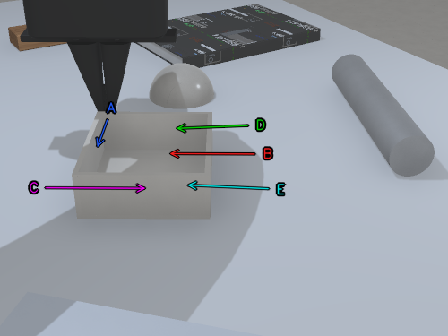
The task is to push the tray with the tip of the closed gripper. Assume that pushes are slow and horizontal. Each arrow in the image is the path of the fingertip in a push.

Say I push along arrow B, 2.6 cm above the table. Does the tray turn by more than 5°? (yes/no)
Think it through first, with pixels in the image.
The push goes from (254, 153) to (171, 153).
In the image, it goes mostly left.
The center of mass is at (149, 167). Projected to the push's height, it's at (149, 153).
The push's line passes through the center of mass.
Pushing left, through the center of mass, slides it with almost no turn.
Answer: no
